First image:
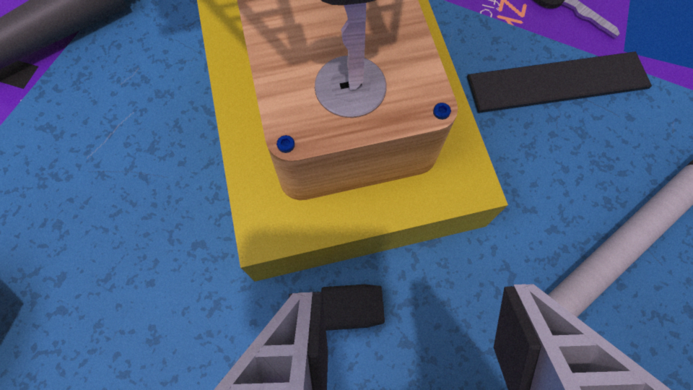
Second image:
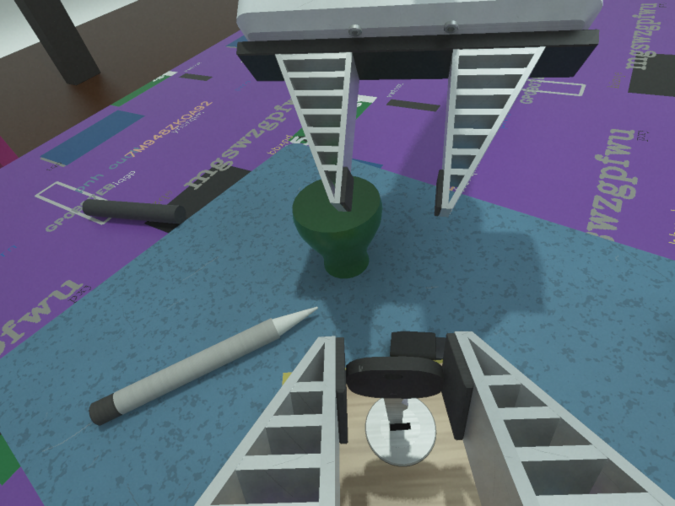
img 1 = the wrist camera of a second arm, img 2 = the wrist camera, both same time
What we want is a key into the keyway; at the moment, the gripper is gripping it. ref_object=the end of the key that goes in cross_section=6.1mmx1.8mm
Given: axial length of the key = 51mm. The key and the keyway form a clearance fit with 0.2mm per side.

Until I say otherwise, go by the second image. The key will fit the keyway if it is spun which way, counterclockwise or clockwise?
counterclockwise
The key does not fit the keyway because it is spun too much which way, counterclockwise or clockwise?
clockwise
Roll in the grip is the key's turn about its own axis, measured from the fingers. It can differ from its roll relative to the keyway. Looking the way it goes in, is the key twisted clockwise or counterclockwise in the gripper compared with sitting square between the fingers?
It's twisted clockwise in the gripper.
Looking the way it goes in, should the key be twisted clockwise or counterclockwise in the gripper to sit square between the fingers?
It should be twisted counterclockwise in the gripper.
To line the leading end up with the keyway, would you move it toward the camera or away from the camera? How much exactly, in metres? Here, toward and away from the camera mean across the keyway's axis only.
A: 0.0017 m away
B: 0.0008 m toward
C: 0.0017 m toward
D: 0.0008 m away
C
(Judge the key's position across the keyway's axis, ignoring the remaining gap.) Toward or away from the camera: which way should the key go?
Toward the camera
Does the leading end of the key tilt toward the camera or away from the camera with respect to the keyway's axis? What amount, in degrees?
Away, 8.3 deg
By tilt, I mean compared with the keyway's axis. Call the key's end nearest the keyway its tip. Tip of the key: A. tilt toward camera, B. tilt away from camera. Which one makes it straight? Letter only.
A
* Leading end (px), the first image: (352, 87)
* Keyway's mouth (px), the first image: (350, 84)
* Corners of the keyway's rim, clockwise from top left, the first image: (339, 83), (360, 79), (361, 85), (340, 89)
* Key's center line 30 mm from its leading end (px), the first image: (353, 0)
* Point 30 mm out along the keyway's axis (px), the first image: (352, 11)
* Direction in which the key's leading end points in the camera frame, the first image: [0.01, 0.49, 0.87]
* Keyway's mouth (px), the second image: (400, 426)
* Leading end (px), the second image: (398, 420)
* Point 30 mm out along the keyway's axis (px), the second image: (397, 383)
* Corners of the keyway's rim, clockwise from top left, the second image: (389, 423), (410, 422), (411, 429), (389, 431)
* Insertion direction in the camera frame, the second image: [0.14, 0.68, 0.72]
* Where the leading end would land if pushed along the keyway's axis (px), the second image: (398, 421)
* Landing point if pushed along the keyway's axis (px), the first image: (352, 88)
